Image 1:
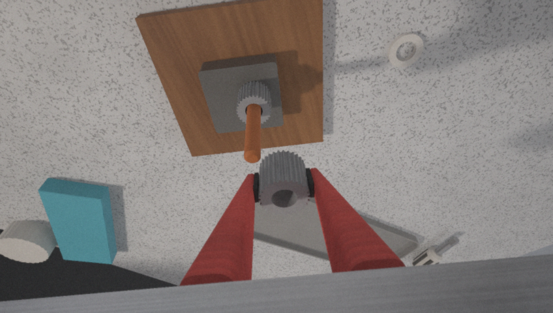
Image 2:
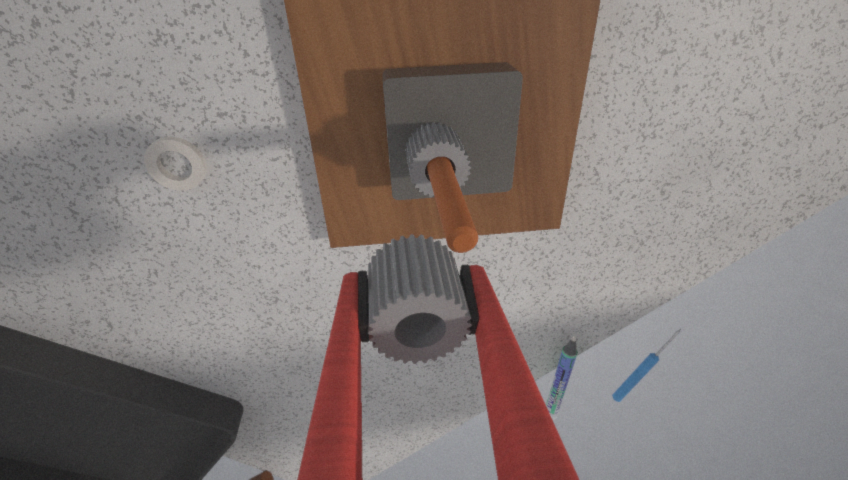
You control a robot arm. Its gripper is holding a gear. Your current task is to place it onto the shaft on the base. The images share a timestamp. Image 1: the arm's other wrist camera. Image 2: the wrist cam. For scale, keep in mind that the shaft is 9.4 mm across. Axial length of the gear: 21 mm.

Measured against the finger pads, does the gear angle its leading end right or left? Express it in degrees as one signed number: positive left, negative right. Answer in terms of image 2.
1
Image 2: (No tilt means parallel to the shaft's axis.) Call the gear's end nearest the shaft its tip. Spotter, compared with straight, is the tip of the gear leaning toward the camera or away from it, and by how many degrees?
Toward the camera, 3°
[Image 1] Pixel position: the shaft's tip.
(252, 158)
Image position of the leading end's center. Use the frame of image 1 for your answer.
(282, 168)
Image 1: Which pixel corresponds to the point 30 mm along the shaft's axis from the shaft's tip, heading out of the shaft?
(250, 201)
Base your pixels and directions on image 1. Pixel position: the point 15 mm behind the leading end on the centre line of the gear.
(283, 189)
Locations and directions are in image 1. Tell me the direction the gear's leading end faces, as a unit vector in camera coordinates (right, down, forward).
[-0.03, -0.62, 0.78]
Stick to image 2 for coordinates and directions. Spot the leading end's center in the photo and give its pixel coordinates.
(411, 270)
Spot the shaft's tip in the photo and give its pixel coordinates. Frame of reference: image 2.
(463, 243)
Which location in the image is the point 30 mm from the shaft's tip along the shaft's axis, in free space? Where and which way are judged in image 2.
(487, 316)
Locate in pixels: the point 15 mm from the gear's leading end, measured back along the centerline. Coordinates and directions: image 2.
(417, 311)
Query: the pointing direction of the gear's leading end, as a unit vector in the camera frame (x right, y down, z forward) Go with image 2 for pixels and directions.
[-0.11, -0.60, 0.79]
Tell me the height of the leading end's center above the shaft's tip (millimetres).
10.2
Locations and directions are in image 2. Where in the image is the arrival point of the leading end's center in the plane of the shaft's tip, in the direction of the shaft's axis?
(409, 248)
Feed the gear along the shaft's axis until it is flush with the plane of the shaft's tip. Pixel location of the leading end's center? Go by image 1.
(281, 155)
